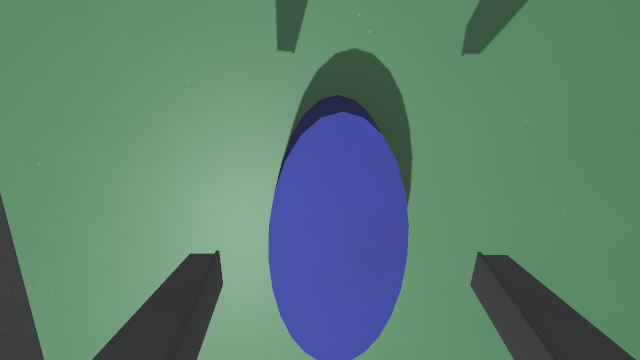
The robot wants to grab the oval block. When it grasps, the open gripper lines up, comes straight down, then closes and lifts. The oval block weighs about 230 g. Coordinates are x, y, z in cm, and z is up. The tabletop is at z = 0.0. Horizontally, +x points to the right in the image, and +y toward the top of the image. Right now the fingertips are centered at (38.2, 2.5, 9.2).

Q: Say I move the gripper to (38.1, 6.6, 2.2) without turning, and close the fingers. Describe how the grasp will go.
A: The fingers miss it, and close on air.
